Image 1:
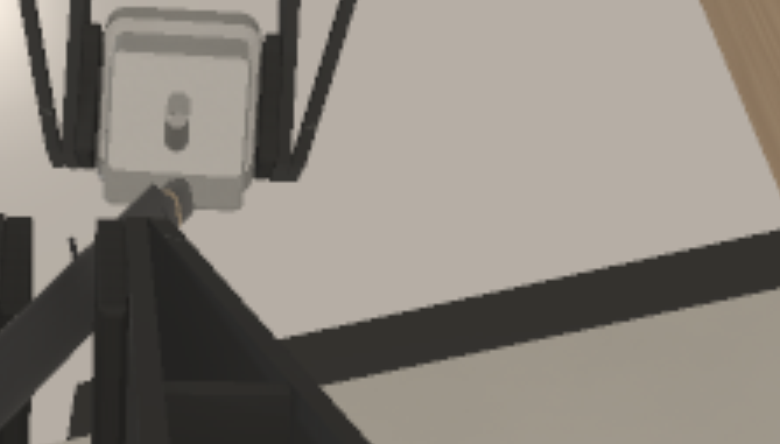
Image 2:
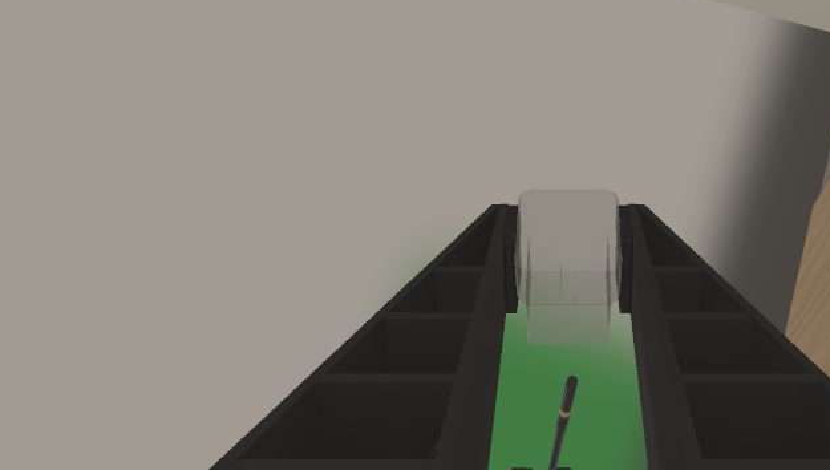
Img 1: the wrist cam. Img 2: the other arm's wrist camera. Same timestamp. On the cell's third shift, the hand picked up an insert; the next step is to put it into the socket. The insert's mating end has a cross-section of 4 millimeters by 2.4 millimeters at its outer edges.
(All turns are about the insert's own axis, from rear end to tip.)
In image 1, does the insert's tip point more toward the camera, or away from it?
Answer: Away
